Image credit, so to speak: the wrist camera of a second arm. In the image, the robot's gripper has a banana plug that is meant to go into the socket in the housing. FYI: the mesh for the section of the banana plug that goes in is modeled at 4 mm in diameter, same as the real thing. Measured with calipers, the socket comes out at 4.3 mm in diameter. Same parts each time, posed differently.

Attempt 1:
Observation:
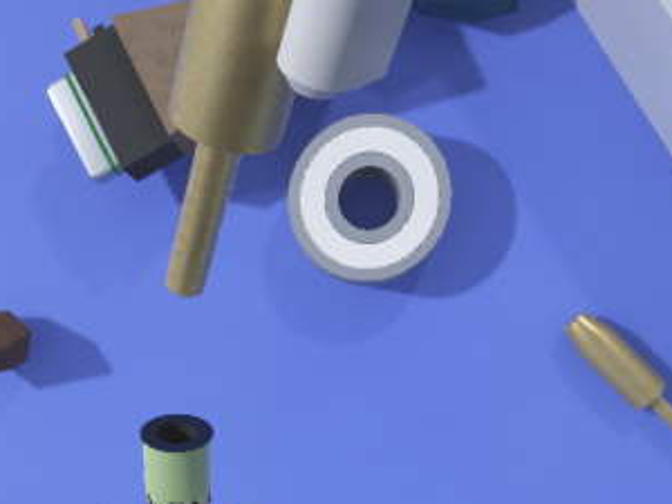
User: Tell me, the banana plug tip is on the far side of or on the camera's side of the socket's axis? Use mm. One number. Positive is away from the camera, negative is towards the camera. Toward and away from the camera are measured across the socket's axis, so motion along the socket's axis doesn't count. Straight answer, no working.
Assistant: 2.7
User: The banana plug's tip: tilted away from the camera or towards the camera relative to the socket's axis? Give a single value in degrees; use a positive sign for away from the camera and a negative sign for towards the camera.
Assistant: 13
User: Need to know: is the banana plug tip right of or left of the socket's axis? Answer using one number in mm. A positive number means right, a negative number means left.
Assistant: 1.1
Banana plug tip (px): (183, 289)
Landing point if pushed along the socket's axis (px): (186, 419)
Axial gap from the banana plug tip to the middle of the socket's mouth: 15.0 mm

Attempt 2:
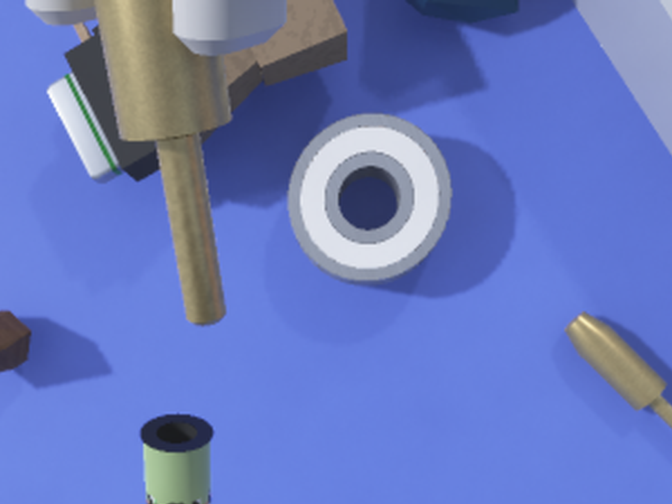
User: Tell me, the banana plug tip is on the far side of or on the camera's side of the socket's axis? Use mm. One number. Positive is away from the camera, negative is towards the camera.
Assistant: -1.2
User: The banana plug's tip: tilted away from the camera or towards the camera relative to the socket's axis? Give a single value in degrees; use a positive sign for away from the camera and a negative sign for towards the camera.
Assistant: -7
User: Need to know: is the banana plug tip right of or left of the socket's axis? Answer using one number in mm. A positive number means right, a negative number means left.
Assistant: 3.3
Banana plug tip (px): (207, 321)
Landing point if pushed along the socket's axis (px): (208, 438)
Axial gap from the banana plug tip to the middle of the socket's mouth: 13.3 mm
